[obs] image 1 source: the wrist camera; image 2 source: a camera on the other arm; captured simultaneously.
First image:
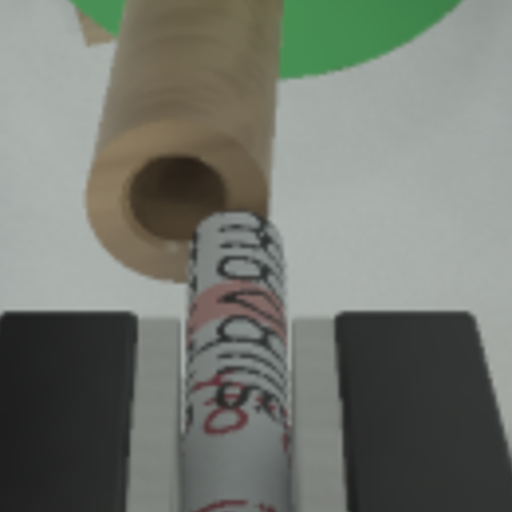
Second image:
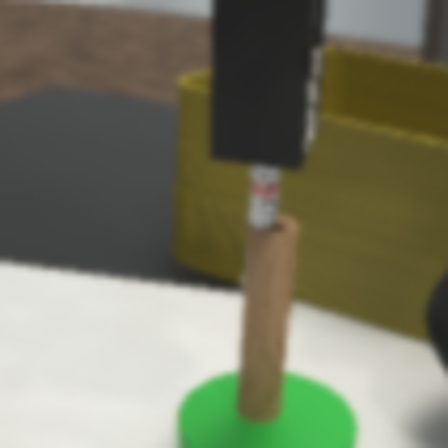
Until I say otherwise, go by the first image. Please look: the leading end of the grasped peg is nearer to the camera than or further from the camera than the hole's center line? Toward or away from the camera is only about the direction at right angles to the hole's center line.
Further
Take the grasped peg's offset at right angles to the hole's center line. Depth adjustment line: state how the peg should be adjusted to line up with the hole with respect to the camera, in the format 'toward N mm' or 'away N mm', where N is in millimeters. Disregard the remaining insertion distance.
toward 1 mm
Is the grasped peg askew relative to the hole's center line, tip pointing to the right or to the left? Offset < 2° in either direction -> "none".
Left
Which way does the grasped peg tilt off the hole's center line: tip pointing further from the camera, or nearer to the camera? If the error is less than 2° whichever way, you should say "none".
none
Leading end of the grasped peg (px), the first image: (236, 252)
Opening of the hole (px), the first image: (177, 202)
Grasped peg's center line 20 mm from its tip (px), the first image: (236, 459)
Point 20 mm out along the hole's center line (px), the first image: (150, 397)
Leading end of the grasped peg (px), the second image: (263, 221)
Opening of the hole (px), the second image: (273, 225)
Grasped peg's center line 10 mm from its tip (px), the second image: (265, 181)
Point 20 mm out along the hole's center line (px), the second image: (279, 145)
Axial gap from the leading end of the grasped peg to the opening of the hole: 3 mm
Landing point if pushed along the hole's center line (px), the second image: (262, 231)
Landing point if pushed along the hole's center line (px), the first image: (238, 228)
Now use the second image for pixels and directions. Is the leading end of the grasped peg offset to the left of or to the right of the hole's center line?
Left
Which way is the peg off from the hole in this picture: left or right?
left
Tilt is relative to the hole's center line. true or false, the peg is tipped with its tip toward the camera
false
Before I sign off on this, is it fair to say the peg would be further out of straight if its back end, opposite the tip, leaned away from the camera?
No
